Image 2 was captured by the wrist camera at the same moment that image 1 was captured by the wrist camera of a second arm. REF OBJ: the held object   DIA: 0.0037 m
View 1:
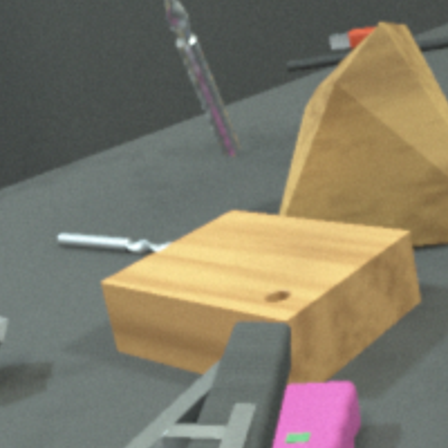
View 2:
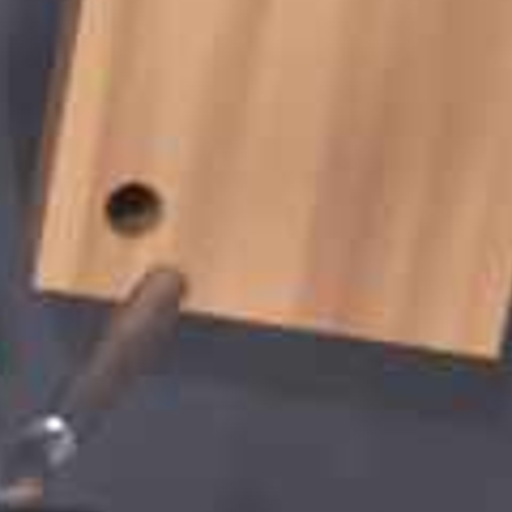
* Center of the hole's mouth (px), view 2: (134, 211)
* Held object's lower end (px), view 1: (231, 150)
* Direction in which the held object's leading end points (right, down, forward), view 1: [0.24, 0.76, 0.60]
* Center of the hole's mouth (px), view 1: (277, 295)
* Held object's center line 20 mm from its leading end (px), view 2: (80, 401)
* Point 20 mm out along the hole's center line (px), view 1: (259, 200)
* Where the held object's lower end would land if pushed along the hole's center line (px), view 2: (132, 169)
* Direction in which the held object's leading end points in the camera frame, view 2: [0.45, -0.31, 0.84]

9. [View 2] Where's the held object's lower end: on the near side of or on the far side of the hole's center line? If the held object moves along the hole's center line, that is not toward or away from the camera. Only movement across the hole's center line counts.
Near side

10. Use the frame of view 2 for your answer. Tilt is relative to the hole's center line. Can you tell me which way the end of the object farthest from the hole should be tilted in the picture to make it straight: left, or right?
Right

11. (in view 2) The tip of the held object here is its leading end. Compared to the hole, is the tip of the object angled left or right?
Right.
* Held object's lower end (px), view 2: (168, 282)
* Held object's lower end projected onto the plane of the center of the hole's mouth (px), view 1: (260, 294)
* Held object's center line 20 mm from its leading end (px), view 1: (197, 68)
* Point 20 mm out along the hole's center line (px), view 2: (156, 285)
